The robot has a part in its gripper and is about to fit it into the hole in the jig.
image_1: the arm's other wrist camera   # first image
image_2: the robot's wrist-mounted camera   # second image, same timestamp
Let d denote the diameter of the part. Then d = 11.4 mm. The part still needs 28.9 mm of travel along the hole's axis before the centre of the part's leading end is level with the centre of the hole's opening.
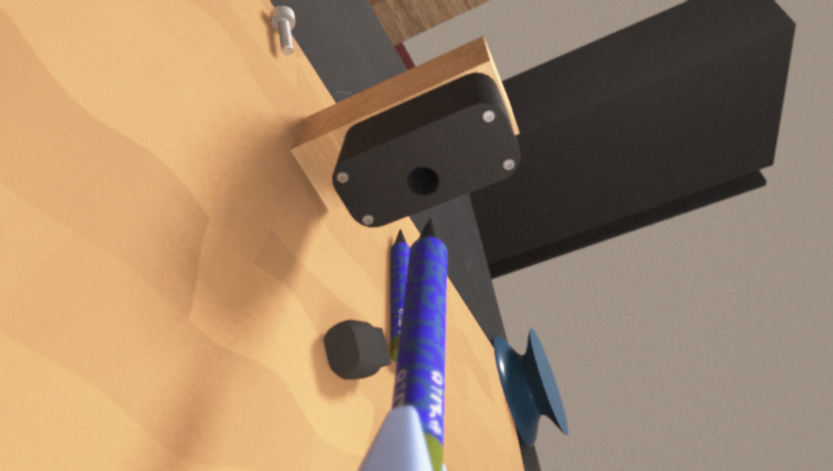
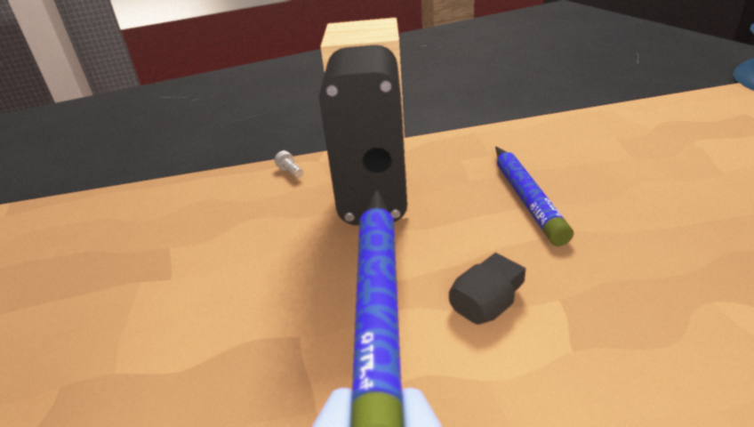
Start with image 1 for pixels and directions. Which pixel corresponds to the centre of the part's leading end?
[430, 220]
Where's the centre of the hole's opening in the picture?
[422, 181]
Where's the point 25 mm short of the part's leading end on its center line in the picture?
[427, 266]
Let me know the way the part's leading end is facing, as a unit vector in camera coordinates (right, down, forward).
[0.06, -0.56, 0.83]
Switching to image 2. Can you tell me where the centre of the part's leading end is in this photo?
[376, 191]
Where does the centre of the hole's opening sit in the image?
[377, 161]
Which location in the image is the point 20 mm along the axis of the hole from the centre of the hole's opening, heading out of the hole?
[377, 186]
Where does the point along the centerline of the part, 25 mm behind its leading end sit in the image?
[376, 235]
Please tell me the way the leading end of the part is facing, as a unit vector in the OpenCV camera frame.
[0.00, -0.59, 0.81]
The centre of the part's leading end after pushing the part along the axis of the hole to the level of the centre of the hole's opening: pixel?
[376, 154]
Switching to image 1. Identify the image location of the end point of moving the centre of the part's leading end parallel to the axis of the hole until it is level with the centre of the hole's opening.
[430, 179]
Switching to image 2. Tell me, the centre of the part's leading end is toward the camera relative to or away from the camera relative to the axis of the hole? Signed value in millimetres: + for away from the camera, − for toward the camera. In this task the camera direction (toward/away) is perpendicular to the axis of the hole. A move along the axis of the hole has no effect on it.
-3
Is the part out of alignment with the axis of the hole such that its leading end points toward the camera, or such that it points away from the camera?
Toward
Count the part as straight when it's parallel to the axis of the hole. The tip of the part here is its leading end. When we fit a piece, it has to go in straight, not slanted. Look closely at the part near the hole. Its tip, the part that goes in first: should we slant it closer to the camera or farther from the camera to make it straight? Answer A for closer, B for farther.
B
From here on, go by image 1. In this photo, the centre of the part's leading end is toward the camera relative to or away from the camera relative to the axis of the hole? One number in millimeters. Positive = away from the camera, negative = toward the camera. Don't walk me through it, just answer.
-1
